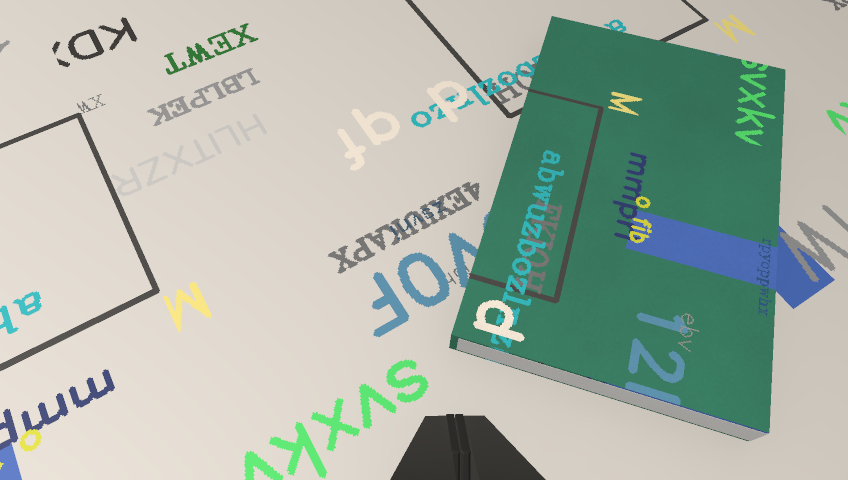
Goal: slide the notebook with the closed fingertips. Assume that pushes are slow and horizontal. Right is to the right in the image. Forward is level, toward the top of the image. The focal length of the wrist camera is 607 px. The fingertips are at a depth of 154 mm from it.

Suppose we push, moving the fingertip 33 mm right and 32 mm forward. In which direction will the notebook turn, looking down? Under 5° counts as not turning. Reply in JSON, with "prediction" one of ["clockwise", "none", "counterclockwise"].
{"prediction": "none"}
